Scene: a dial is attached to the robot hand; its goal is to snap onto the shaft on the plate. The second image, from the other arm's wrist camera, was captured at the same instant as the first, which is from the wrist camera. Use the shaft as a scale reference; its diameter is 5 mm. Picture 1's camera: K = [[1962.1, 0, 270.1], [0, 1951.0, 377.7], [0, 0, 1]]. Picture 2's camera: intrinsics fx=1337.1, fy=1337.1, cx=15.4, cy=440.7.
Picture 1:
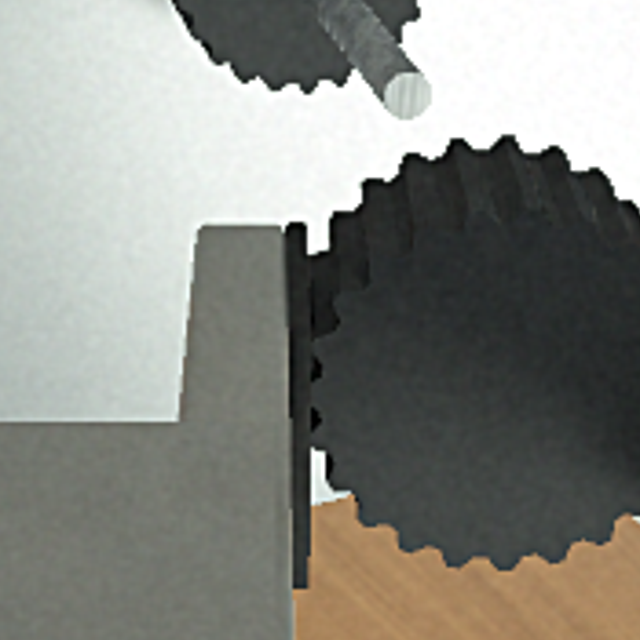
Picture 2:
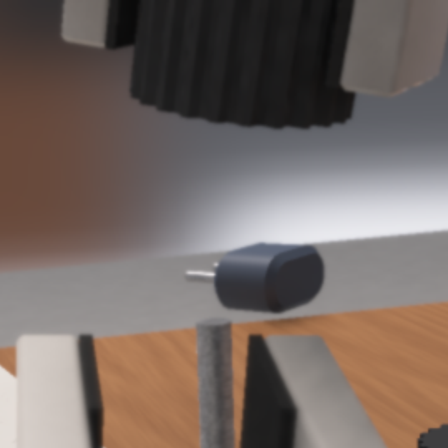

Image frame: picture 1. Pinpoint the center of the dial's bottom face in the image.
x=483, y=308
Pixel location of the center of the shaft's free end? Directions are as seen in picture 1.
x=408, y=96
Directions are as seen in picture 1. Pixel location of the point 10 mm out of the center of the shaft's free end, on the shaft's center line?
x=437, y=133
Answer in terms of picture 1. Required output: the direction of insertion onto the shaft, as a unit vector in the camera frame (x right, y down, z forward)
[-0.21, -0.47, 0.86]
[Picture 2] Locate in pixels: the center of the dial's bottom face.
x=239, y=103
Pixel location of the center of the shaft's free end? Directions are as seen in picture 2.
x=213, y=321
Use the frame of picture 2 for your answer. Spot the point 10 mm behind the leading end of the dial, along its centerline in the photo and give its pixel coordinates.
x=250, y=30
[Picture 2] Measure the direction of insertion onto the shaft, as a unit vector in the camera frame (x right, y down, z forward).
[0.07, 0.96, 0.29]
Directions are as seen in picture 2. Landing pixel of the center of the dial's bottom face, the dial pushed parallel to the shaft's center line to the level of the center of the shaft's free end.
x=244, y=309
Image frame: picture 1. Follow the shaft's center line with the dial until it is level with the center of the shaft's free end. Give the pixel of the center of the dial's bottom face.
x=392, y=178
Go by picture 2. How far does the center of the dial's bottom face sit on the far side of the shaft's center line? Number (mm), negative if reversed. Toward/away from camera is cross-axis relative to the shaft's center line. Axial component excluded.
7
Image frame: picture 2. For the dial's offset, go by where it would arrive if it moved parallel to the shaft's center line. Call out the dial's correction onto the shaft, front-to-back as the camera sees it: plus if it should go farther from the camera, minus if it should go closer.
-7 mm
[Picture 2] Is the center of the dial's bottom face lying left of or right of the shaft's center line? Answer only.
right
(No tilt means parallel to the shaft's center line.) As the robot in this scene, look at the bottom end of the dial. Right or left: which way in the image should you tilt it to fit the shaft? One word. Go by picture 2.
right
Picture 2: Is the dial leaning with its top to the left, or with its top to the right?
Top to the right
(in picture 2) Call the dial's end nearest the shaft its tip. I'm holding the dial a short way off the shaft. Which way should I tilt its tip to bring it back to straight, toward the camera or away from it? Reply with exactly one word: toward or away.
toward
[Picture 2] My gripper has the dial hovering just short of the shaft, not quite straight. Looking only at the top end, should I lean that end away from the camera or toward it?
Away from the camera.
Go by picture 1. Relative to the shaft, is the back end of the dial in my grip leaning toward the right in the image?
No
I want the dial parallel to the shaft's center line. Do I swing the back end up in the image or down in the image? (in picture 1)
down
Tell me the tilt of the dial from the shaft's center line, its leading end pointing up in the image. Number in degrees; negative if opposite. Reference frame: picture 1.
-3
